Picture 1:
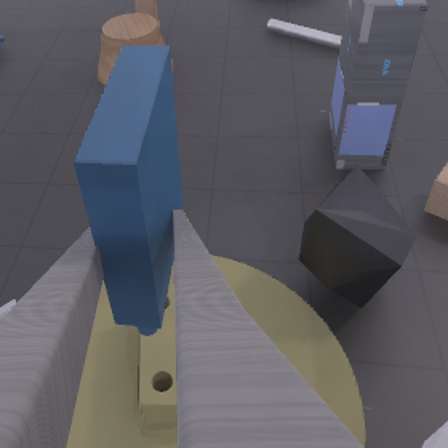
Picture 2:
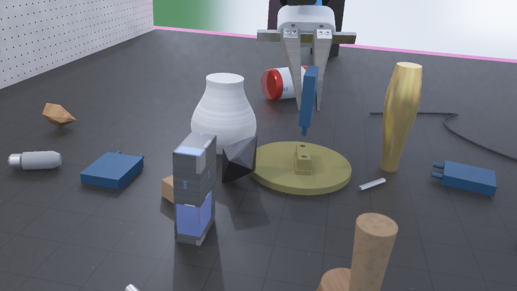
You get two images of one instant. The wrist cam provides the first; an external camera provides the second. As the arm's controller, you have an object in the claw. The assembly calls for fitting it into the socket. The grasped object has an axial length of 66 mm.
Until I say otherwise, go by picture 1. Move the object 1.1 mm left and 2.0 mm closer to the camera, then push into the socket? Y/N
No. Roll the object 10° counterclockwise, as seen from its back end. Then make that move, and guide it straight in.
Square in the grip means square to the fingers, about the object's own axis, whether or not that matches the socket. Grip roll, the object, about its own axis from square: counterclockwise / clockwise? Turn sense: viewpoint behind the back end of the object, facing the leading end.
Clockwise
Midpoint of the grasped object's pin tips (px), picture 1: [156, 285]
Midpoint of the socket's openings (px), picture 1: [161, 339]
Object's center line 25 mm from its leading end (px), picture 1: [147, 226]
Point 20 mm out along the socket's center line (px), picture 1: [155, 303]
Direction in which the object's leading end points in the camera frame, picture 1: [0.11, 0.74, 0.66]
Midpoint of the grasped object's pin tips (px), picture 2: [305, 130]
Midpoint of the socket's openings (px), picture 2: [303, 151]
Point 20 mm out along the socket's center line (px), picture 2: [305, 134]
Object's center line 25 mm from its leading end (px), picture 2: [307, 108]
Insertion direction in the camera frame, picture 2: [-0.06, 0.91, 0.41]
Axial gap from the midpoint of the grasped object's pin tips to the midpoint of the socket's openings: 25.8 mm
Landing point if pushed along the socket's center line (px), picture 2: [302, 151]
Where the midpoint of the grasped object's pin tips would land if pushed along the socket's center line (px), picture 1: [163, 333]
